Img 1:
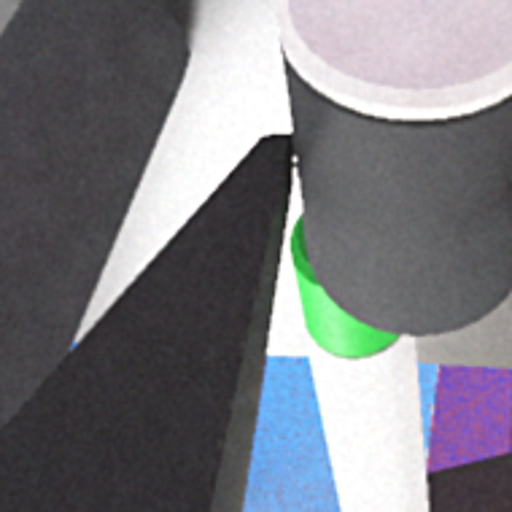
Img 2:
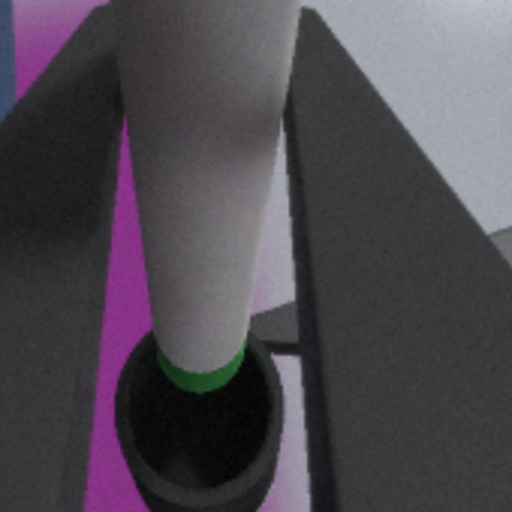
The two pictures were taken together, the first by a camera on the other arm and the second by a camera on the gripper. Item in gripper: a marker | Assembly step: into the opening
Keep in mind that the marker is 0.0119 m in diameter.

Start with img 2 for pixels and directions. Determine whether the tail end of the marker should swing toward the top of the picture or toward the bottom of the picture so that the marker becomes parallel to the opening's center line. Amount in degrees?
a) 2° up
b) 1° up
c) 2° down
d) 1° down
a
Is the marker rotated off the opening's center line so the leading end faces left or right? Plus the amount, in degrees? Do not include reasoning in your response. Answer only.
2° left
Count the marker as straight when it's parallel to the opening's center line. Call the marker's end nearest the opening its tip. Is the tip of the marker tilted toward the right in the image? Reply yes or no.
no
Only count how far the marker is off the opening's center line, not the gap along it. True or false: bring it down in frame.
True
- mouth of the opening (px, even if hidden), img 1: (417, 228)
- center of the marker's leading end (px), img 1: (346, 231)
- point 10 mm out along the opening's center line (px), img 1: (417, 283)
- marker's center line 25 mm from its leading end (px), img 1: (365, 361)
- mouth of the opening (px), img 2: (199, 404)
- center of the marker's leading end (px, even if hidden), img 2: (200, 343)
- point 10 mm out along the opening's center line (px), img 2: (197, 386)
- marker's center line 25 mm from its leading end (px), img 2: (200, 295)
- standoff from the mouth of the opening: 0.4 mm
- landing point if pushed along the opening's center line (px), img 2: (200, 344)
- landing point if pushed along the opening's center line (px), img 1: (346, 229)
